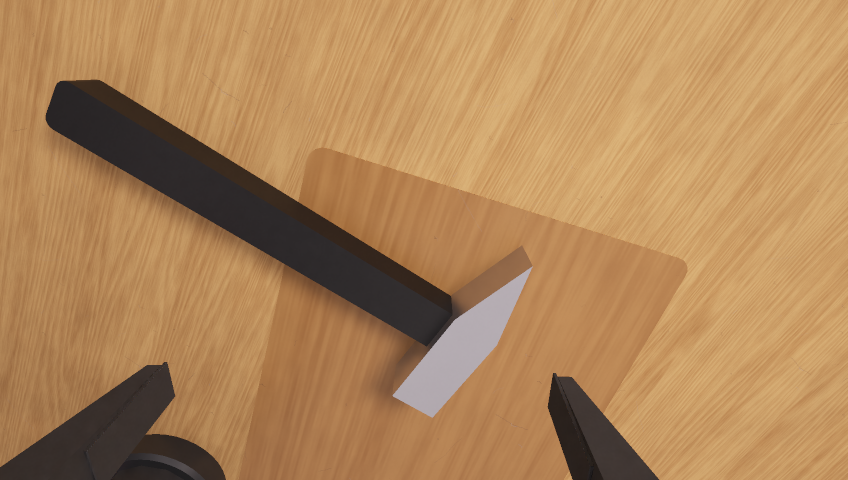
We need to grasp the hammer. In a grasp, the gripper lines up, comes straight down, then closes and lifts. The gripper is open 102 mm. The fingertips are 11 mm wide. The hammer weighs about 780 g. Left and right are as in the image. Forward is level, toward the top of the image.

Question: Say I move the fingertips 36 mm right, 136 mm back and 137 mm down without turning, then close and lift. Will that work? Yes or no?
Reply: No

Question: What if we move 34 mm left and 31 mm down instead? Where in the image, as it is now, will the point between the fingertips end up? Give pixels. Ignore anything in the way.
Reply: (272, 320)

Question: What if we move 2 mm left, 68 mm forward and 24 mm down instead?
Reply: (354, 113)

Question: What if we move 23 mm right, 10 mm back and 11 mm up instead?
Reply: (446, 449)

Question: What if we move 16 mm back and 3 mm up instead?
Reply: (362, 437)

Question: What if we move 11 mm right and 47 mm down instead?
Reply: (409, 298)

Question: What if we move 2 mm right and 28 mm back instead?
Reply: (373, 461)
